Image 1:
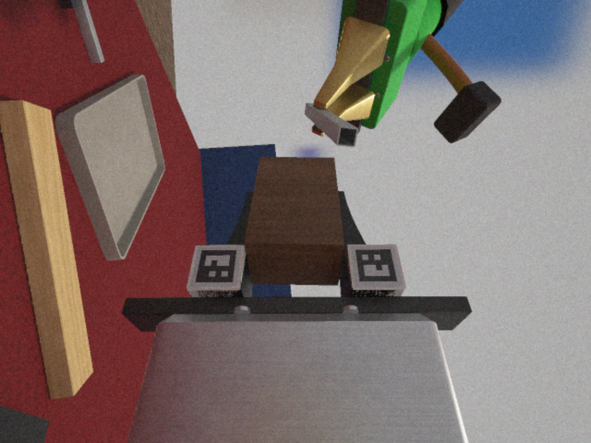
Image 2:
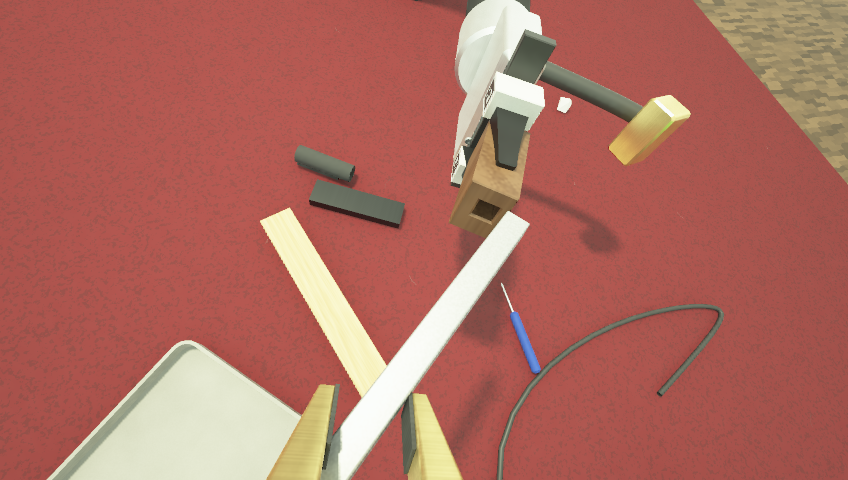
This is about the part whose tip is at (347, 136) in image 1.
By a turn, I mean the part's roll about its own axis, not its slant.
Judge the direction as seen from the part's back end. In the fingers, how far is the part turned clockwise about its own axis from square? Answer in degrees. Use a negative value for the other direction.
-11
